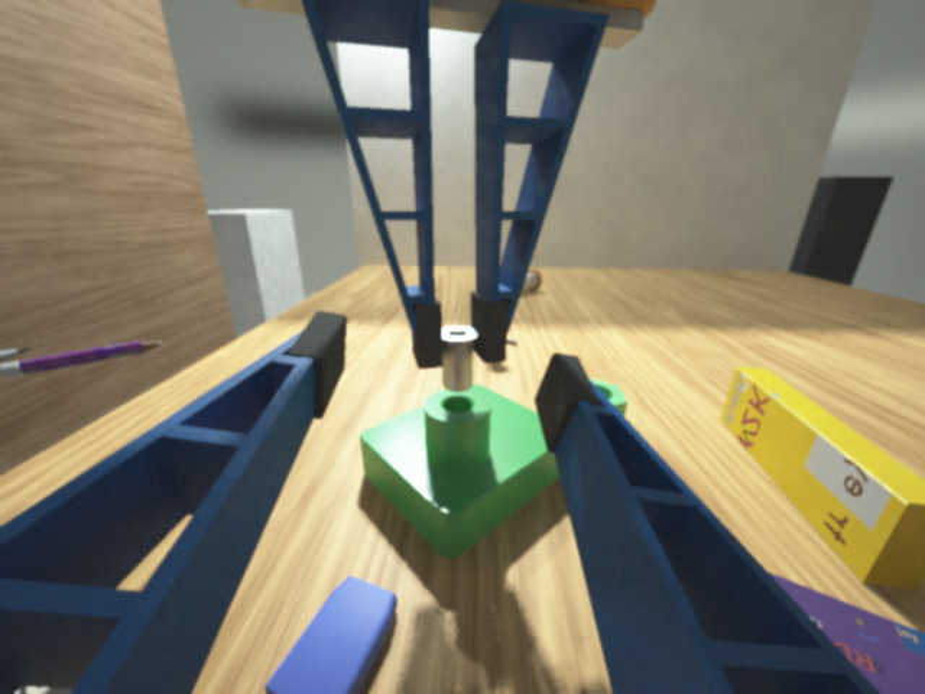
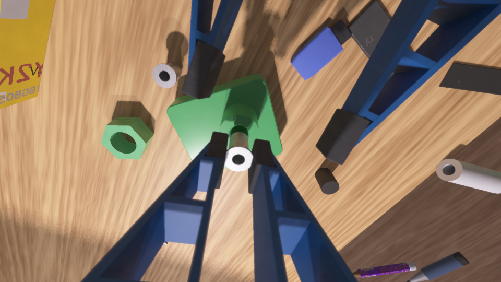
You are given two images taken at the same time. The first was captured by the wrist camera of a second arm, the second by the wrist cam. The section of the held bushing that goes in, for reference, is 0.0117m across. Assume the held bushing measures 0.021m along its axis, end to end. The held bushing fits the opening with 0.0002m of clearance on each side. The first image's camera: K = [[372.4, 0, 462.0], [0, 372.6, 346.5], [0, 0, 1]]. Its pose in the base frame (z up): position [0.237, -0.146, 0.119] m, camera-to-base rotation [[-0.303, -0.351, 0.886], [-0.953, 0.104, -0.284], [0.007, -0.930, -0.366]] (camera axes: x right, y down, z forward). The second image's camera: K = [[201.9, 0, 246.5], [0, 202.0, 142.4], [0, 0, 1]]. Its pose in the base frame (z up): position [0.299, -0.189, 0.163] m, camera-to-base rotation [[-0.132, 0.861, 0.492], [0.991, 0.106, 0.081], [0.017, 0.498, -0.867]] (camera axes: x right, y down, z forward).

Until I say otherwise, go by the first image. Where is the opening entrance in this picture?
[457, 403]
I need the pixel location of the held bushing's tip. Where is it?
[457, 385]
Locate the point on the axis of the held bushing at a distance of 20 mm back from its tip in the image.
[457, 337]
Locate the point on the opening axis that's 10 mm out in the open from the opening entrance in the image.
[457, 381]
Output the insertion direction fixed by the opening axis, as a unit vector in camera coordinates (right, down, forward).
[-0.01, 0.93, 0.37]
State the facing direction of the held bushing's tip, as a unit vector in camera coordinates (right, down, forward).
[0.00, 0.93, 0.37]
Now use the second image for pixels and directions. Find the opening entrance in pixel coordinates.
[239, 134]
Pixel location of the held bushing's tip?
[239, 140]
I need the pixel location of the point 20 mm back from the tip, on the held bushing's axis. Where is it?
[238, 158]
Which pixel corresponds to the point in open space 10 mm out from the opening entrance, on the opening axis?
[239, 141]
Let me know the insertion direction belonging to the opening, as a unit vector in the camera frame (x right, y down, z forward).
[-0.02, -0.50, 0.87]
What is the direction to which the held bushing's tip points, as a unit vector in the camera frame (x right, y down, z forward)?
[-0.02, -0.50, 0.87]
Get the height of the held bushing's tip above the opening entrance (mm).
8.2 mm
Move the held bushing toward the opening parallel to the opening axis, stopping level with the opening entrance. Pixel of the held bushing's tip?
[239, 134]
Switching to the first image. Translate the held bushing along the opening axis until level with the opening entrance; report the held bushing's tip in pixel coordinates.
[457, 403]
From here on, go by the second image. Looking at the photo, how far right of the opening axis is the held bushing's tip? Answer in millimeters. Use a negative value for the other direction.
0.0
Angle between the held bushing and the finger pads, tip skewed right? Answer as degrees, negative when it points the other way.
0
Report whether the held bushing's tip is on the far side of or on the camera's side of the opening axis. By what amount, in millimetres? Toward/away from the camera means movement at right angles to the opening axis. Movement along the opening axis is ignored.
Far side, 0.1 mm
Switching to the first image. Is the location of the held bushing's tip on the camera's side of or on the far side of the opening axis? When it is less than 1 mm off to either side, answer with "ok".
ok
